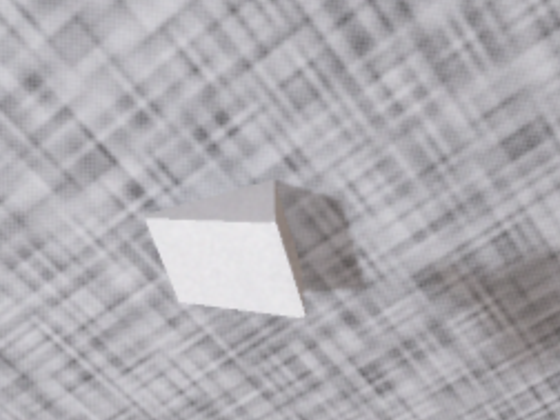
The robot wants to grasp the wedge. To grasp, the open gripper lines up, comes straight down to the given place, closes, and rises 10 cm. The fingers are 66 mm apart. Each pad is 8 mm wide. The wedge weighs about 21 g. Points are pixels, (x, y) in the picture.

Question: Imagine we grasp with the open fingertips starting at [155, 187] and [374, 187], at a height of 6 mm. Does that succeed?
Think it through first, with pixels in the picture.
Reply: Way in: clear.
The fingers overlap it by 24 mm from their tips.
They meet a corner or a slope.
That's too steep for friction to hold.
Answer: No.
